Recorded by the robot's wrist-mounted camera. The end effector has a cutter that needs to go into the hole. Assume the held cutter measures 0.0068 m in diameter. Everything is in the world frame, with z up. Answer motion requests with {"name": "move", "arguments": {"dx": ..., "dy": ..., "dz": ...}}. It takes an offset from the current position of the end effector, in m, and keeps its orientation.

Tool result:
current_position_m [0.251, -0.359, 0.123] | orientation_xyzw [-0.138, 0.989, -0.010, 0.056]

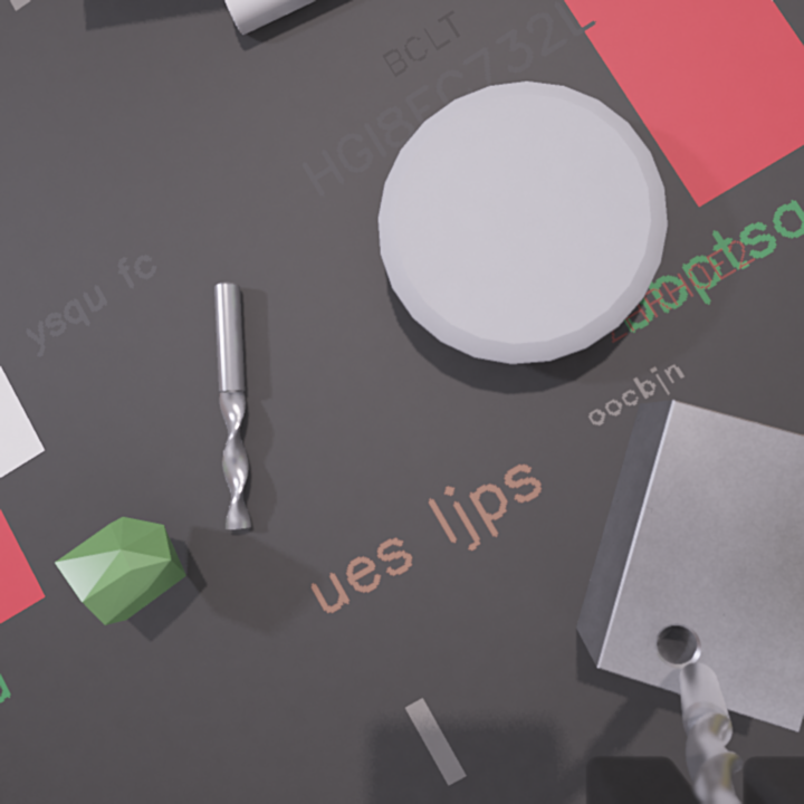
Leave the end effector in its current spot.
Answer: {"name": "move", "arguments": {"dx": 0.000, "dy": 0.000, "dz": 0.000}}

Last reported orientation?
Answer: [-0.138, 0.989, -0.010, 0.056]
